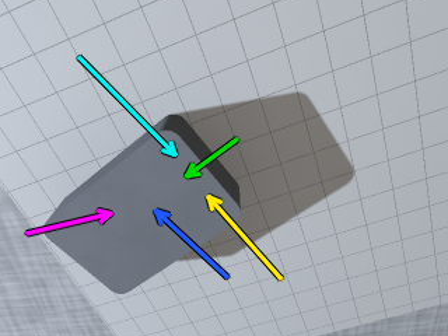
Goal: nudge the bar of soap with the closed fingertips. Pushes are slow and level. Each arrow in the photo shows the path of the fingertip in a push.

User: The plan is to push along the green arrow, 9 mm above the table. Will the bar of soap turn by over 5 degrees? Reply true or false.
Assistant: false
